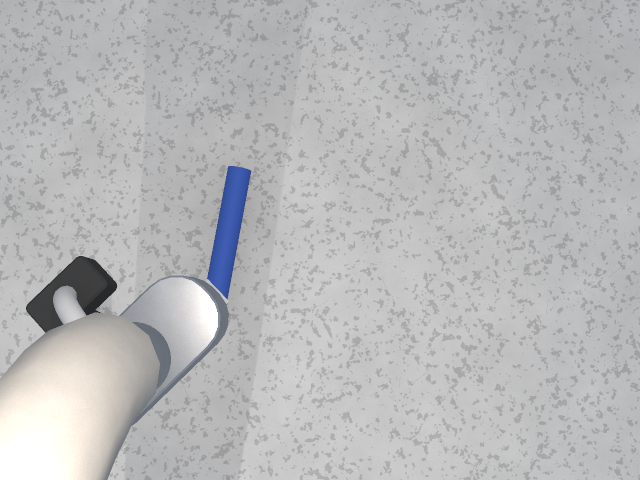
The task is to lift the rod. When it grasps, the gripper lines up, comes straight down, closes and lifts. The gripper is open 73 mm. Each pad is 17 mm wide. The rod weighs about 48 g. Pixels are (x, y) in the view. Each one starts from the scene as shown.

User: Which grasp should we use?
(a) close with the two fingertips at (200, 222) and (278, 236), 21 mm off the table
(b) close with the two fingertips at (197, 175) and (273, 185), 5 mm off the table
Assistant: (b)

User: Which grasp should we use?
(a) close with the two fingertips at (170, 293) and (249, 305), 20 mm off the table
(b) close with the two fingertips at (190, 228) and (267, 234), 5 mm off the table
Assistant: (b)

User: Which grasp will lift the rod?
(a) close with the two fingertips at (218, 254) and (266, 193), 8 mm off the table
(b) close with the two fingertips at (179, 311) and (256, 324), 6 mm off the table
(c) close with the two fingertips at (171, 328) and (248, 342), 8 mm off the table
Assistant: (b)

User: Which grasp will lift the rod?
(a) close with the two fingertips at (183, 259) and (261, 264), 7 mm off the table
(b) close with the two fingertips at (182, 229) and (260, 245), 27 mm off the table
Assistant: (a)

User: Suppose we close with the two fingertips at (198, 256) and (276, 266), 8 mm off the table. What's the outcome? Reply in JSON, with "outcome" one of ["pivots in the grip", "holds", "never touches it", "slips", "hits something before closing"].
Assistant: {"outcome": "holds"}

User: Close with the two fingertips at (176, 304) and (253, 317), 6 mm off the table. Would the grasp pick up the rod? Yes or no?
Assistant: Yes
